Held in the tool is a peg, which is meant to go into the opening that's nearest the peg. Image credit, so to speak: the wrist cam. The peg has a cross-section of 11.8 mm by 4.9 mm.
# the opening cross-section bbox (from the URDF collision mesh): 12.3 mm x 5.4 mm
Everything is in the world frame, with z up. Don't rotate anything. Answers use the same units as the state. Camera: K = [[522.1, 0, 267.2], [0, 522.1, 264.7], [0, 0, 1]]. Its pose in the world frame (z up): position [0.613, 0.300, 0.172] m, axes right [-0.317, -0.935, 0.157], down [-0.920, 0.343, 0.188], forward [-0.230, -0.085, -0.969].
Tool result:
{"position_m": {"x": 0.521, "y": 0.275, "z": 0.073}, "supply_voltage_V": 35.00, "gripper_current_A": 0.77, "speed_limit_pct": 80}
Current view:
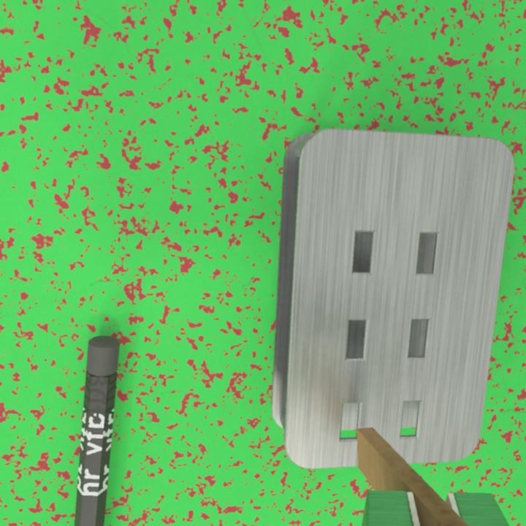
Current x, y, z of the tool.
{"x": 0.521, "y": 0.275, "z": 0.073}
